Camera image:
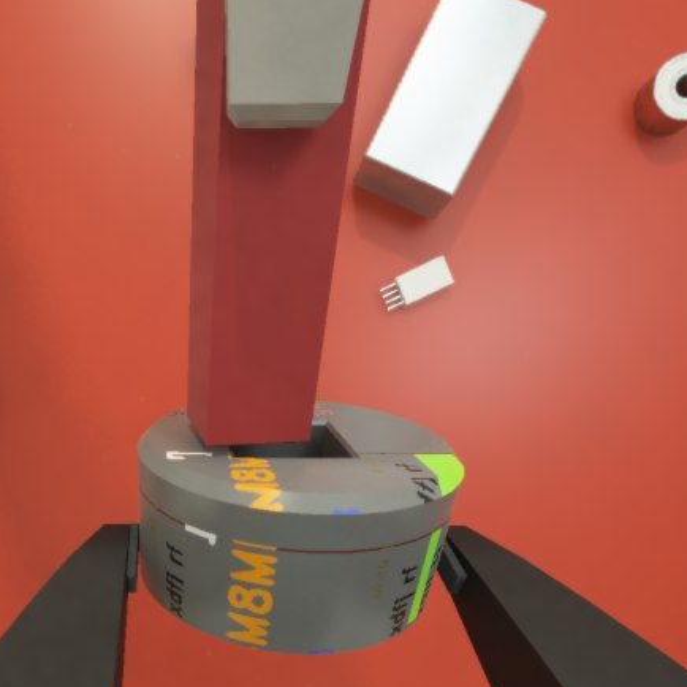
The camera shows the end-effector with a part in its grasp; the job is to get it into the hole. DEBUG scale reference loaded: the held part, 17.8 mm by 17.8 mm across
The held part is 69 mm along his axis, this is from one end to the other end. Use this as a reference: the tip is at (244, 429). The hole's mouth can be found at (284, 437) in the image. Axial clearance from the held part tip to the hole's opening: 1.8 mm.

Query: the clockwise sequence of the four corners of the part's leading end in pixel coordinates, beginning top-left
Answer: (186, 417), (275, 413), (309, 442), (206, 447)
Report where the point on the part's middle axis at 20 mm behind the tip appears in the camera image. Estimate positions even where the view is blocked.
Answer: (253, 309)
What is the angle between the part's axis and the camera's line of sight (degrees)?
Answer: 73 degrees
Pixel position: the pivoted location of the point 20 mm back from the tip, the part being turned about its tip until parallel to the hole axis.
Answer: (253, 309)
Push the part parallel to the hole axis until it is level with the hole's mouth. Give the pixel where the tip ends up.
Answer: (243, 438)
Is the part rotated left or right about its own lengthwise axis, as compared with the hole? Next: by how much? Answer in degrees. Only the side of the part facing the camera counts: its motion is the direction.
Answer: right, 8 degrees
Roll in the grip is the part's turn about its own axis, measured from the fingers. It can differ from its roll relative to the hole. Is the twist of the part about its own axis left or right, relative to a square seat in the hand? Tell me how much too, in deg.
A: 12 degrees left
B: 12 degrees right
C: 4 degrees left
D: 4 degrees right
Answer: B
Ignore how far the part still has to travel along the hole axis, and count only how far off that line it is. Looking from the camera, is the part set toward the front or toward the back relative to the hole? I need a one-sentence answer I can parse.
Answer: It is set toward the front.
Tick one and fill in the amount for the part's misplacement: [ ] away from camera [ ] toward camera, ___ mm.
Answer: Toward camera, 2.2 mm
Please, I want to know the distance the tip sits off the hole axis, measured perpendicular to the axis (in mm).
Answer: 7.7 mm
